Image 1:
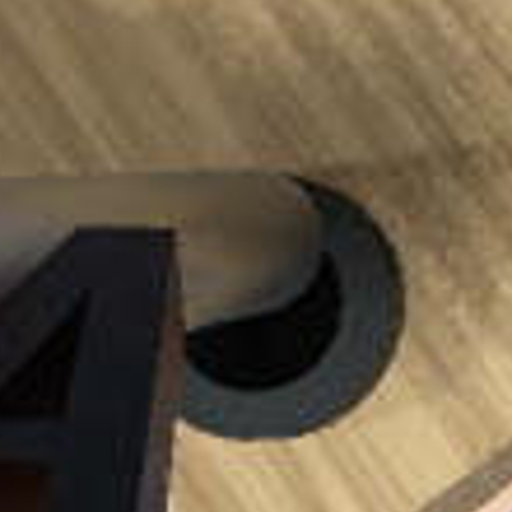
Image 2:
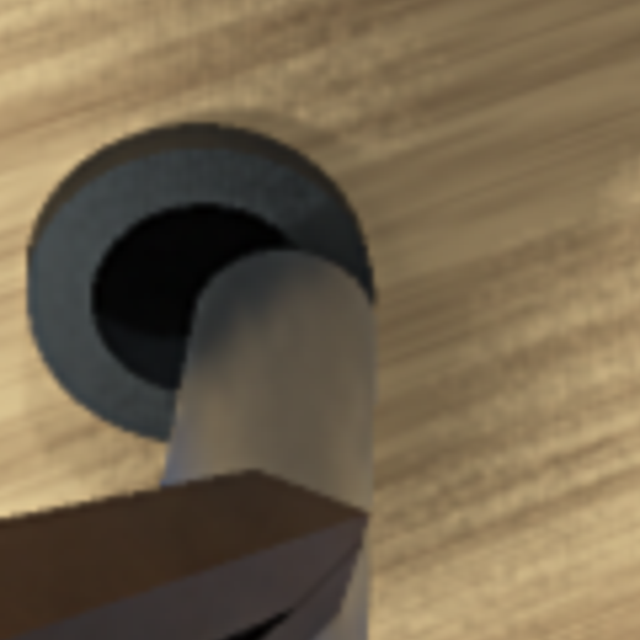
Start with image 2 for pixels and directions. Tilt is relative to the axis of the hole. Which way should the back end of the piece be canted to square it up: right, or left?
It should be canted right.

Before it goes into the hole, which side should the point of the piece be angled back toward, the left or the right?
It should be angled back toward the left.

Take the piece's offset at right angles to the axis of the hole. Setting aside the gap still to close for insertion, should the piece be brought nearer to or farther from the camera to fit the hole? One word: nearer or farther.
nearer

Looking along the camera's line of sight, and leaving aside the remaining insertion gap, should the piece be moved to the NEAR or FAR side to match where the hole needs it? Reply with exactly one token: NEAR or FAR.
NEAR

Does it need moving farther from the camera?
No.

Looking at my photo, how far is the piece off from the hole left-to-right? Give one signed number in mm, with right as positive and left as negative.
+3.9 mm

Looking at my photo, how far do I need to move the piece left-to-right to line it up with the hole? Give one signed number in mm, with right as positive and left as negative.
-3.9 mm

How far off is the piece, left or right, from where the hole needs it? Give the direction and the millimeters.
3.9 mm right

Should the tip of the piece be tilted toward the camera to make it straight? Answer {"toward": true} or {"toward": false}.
{"toward": true}

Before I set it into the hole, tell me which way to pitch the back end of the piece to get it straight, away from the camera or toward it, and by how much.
Away from the camera by 3°
